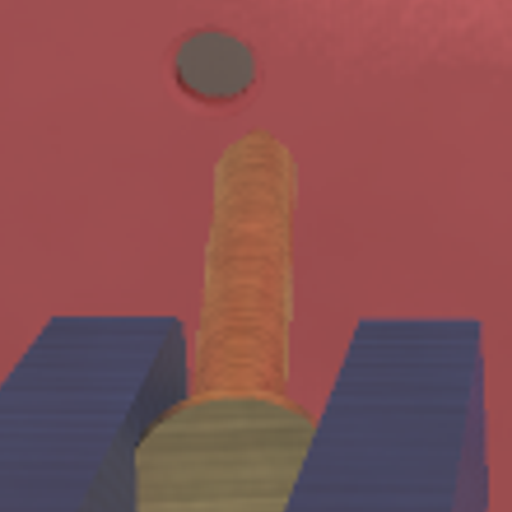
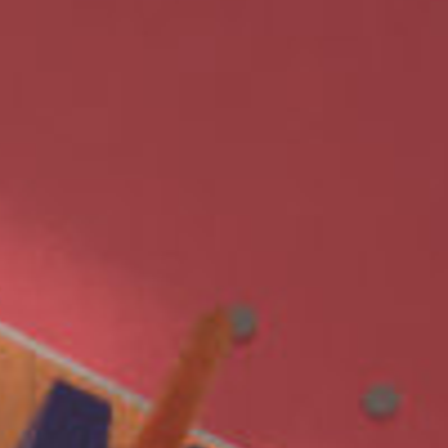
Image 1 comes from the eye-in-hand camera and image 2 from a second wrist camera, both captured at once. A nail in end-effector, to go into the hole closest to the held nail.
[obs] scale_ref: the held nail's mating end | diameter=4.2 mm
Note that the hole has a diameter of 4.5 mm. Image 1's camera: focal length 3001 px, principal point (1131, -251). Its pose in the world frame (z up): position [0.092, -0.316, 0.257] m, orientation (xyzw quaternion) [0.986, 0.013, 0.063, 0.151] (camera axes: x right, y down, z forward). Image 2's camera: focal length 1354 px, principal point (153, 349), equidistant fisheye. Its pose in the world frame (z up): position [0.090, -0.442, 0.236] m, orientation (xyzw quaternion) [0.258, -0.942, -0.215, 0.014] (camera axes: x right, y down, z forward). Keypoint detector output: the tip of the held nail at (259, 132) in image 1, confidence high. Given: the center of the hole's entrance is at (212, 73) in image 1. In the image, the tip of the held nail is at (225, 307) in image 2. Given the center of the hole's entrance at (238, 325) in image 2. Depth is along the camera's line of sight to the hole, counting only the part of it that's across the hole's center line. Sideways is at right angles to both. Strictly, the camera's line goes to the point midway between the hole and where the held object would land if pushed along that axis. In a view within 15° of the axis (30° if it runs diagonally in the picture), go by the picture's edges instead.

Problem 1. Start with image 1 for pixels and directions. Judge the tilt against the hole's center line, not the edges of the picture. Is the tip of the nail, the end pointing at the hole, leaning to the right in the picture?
No

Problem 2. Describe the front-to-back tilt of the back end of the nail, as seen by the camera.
Leaning toward the camera

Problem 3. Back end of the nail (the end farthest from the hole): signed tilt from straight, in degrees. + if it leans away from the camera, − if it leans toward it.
-6°

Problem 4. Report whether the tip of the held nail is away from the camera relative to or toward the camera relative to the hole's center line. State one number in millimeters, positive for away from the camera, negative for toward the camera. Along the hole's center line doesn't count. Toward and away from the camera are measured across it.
1.0

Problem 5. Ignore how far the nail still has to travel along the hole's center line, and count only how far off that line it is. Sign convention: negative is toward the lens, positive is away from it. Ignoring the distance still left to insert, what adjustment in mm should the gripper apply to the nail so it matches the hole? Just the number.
-1.0

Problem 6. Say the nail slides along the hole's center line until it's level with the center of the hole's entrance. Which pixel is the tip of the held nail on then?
(267, 109)

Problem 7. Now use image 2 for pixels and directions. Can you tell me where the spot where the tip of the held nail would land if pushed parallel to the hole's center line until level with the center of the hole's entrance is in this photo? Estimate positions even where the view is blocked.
(226, 296)

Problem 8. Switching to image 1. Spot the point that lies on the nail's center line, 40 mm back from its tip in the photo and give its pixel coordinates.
(234, 455)

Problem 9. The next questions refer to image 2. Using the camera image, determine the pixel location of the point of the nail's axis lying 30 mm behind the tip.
(166, 429)
